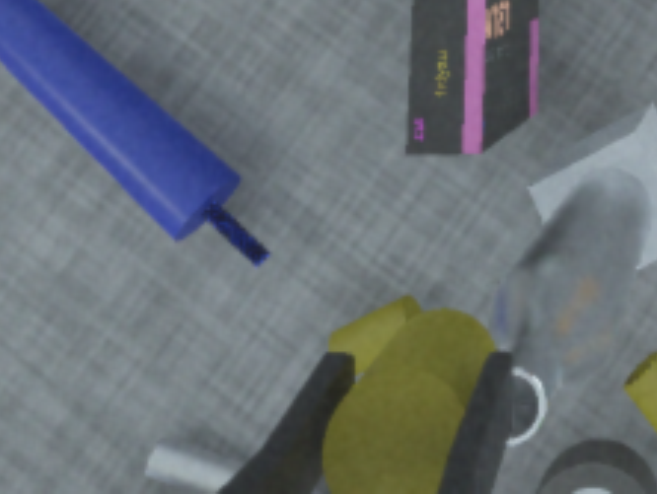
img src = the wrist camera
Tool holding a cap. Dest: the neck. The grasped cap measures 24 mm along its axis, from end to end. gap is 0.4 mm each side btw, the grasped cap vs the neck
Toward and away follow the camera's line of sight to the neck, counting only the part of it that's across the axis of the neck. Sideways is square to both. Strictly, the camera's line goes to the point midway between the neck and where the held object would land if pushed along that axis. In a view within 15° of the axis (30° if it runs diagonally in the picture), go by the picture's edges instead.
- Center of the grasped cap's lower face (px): [439, 371]
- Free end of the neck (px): [509, 406]
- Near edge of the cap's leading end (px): [473, 315]
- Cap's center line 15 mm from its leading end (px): [415, 414]
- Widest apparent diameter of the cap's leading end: 132 px
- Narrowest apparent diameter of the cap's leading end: 116 px
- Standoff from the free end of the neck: 28.6 mm
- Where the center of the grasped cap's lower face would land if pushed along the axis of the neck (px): [491, 300]
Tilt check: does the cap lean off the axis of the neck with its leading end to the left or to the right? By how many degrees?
3° left
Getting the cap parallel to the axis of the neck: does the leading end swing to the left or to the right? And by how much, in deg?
3° right
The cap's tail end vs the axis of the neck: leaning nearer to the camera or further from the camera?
Nearer
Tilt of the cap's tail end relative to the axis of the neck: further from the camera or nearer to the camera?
Nearer
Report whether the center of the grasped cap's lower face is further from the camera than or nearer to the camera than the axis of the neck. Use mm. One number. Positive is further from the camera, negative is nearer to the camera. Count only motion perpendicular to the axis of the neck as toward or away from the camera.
-10.9
